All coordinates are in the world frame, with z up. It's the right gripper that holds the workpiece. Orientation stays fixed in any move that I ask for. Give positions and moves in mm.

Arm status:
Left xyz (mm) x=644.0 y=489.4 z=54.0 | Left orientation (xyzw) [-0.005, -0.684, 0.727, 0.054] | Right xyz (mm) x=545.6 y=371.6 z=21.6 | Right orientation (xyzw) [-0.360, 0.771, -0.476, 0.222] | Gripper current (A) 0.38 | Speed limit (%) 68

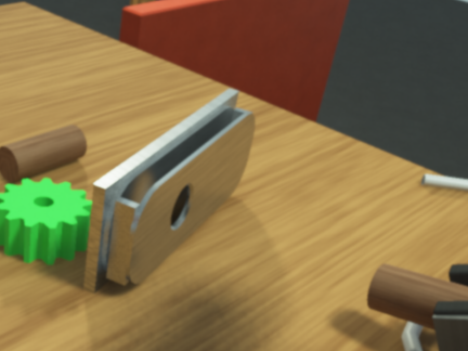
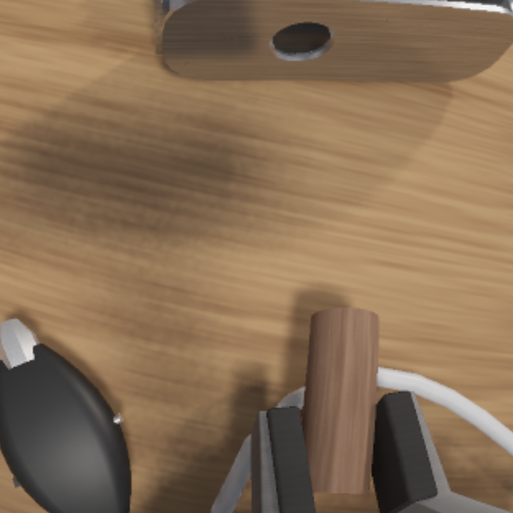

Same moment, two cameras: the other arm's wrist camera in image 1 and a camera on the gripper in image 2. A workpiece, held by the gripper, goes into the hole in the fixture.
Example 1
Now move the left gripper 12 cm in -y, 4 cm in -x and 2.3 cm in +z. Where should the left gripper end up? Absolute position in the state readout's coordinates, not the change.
x=604.0 y=369.4 z=77.0
